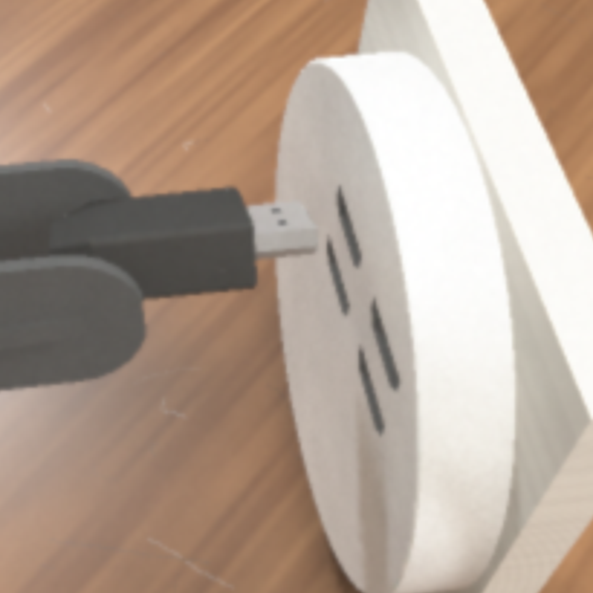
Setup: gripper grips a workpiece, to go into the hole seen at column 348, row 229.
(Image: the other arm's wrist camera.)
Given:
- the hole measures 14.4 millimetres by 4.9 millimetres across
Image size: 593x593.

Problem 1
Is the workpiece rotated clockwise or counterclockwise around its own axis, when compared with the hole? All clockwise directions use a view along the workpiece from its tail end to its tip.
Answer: Counterclockwise
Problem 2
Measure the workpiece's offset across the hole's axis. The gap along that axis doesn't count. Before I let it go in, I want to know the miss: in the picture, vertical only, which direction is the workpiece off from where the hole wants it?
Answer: Up
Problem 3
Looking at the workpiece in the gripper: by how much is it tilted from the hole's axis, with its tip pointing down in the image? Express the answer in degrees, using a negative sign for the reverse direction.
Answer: 0
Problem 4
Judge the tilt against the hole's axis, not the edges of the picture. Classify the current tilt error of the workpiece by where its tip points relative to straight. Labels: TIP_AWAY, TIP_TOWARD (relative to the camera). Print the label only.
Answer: TIP_TOWARD
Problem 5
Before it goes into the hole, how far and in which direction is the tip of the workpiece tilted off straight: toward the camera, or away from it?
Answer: 4° toward the camera
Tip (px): [309, 228]
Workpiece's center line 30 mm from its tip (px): [103, 249]
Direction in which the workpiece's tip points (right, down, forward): [0.99, -0.10, 0.01]
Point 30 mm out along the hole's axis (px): [150, 249]
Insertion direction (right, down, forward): [0.99, -0.11, 0.08]
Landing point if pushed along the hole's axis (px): [357, 223]
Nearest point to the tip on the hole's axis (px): [301, 234]
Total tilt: 4°
